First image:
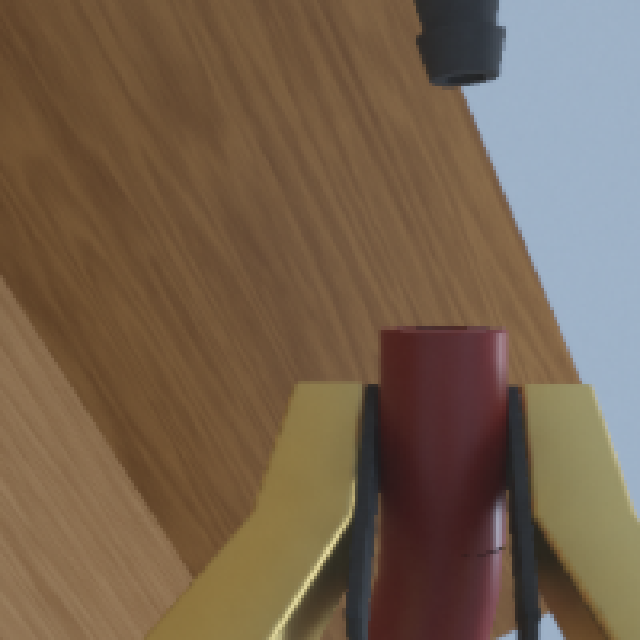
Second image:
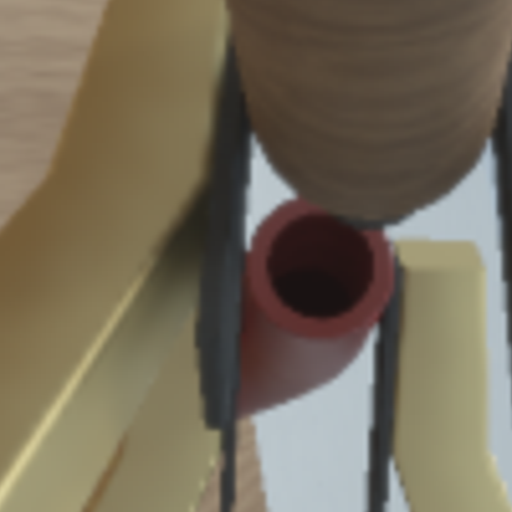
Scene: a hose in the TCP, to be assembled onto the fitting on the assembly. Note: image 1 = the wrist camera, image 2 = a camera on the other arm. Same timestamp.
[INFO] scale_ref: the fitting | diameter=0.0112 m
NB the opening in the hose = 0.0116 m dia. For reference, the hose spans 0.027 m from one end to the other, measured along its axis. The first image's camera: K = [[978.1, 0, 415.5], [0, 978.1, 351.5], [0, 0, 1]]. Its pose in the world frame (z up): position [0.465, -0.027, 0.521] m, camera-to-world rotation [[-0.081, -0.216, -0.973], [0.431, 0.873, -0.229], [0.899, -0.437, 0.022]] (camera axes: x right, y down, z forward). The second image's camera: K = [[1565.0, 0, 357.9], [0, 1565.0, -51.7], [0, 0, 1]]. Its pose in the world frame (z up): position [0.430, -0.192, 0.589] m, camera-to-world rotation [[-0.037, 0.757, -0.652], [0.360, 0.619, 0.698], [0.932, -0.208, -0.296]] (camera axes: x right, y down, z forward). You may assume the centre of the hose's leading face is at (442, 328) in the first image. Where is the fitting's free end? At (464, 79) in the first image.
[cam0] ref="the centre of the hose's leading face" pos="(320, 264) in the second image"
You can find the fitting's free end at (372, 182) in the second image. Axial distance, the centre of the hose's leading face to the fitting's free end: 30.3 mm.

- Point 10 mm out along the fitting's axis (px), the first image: (471, 160)
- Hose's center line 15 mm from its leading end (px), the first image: (442, 447)
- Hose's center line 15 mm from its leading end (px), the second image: (312, 294)
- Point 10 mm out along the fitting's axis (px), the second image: (372, 212)
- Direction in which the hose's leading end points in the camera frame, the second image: [0.09, -0.41, -0.91]
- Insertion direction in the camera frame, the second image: [-0.01, -0.42, -0.91]
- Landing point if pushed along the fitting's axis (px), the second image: (310, 185)
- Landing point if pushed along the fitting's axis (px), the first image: (419, 83)

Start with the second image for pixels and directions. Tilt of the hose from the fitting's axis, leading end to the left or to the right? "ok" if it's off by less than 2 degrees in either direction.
Right

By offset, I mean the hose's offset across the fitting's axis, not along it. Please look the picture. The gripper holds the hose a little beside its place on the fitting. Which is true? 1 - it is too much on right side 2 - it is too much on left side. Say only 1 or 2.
2

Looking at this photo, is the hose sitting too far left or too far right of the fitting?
It's sitting too far left.

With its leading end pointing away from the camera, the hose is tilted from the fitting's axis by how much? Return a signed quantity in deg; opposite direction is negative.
0
